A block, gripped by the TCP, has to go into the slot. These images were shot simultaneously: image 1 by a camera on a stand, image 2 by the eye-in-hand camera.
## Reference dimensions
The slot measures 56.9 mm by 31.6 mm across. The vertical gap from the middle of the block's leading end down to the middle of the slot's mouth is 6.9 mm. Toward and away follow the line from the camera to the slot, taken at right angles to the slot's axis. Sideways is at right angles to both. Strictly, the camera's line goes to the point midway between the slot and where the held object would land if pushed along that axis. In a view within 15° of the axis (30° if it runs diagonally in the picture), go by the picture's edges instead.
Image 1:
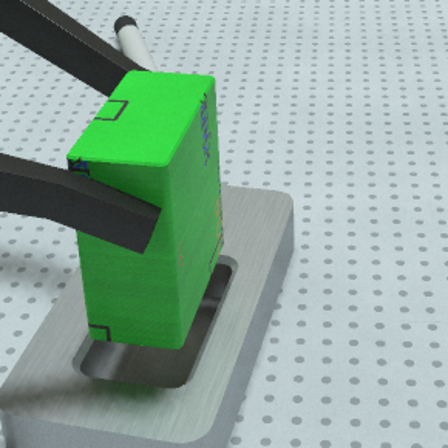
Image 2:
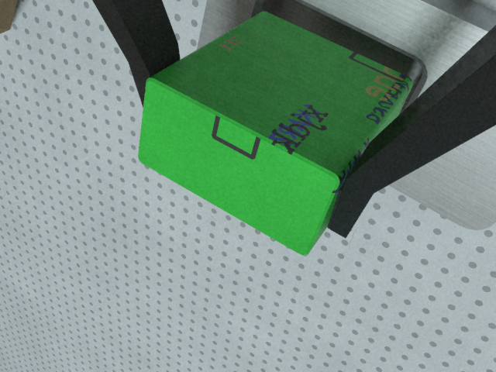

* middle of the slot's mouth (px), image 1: (160, 310)
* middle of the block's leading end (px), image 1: (160, 287)
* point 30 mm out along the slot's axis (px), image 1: (152, 227)
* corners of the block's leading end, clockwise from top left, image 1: (144, 235), (222, 242), (179, 350), (90, 339)
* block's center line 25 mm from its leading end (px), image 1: (154, 217)
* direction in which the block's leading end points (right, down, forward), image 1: [0.04, 0.90, 0.43]
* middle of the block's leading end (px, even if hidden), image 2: (322, 80)
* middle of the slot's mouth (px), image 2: (325, 70)
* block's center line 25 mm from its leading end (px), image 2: (287, 112)
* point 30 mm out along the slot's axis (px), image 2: (283, 105)
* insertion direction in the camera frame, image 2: [0.50, -0.49, 0.71]
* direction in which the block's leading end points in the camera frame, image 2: [0.49, -0.50, 0.72]
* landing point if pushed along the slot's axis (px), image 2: (330, 73)
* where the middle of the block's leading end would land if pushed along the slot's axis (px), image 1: (162, 306)
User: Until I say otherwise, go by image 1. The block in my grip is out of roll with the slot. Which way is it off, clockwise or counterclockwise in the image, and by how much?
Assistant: Counterclockwise, by 2°.
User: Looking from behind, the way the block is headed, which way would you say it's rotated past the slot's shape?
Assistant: Counterclockwise.
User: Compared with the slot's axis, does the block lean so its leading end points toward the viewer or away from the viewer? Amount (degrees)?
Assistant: 1° toward
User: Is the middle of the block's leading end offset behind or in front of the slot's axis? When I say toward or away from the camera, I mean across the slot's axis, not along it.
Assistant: behind
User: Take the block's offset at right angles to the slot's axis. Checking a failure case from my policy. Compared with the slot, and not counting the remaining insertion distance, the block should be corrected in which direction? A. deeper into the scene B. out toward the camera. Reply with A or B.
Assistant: B
